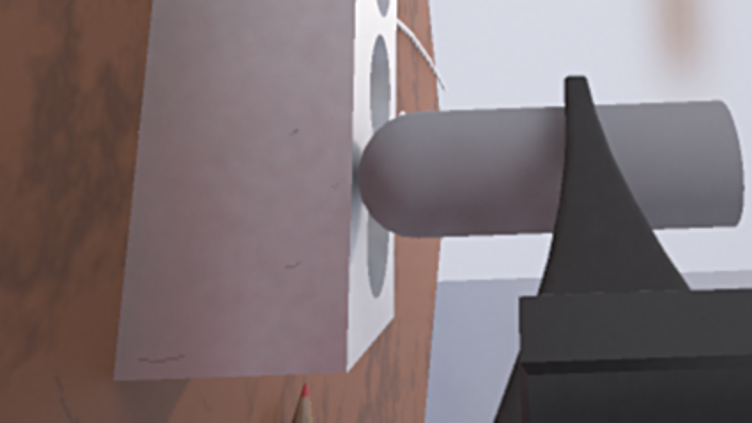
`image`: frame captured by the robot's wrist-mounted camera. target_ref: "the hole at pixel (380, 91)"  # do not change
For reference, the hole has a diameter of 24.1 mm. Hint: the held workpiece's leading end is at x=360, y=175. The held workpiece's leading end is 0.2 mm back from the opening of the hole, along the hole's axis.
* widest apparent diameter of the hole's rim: 116 px
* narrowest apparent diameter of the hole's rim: 21 px
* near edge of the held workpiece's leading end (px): x=357, y=176
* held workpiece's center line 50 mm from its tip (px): x=638, y=165
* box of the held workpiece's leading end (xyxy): [357, 163, 362, 188]
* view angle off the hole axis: 80°
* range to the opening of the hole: 16.2 cm
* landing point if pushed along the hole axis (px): x=359, y=175
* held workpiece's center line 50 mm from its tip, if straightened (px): x=638, y=165
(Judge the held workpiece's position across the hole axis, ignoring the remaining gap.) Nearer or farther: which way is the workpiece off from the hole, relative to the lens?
Nearer
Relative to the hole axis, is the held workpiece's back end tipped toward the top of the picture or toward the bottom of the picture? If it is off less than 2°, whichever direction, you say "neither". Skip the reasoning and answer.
neither
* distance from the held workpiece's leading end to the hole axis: 26.1 mm
